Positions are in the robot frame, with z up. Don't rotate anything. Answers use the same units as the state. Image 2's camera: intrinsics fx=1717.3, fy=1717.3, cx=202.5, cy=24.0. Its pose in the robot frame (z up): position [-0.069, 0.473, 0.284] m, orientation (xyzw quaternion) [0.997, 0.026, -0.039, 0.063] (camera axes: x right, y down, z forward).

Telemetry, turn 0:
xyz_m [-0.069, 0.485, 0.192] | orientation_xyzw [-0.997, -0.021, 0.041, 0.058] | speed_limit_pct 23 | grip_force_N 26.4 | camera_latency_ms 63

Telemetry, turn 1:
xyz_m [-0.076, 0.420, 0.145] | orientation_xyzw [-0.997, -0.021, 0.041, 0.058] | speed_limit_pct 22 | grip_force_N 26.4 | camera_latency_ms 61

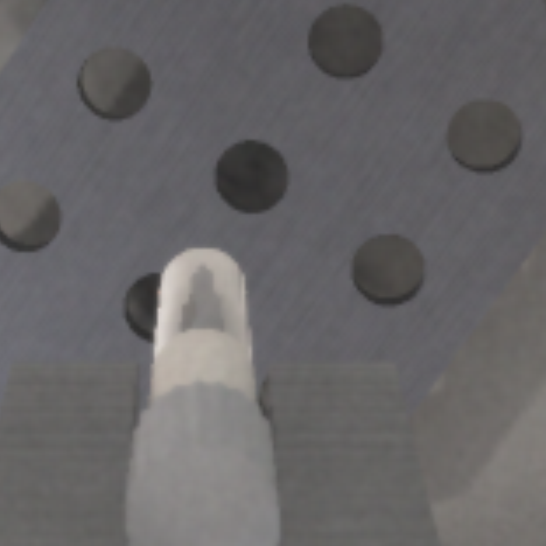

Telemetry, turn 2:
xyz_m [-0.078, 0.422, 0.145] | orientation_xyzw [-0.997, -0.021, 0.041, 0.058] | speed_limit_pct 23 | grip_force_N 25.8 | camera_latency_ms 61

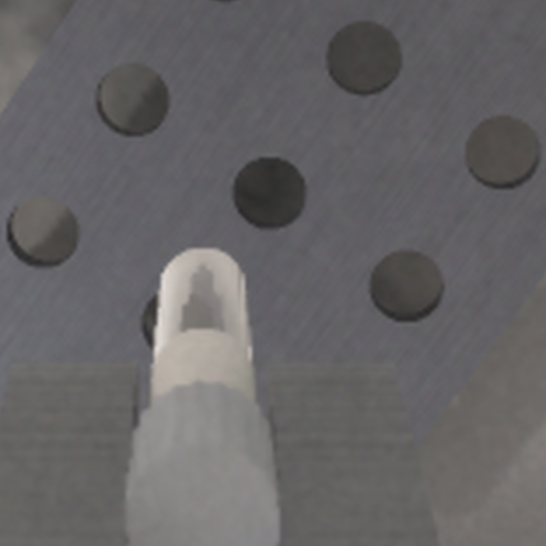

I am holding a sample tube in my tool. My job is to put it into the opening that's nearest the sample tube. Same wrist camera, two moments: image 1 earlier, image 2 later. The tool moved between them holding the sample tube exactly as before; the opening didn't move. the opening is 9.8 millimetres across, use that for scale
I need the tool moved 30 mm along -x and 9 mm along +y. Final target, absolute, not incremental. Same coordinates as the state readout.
[-0.108, 0.431, 0.145]

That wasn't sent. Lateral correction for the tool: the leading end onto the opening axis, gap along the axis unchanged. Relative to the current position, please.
[0.005, 0.000, 0.000]

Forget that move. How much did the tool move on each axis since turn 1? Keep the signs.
[-0.002, 0.002, 0.000]
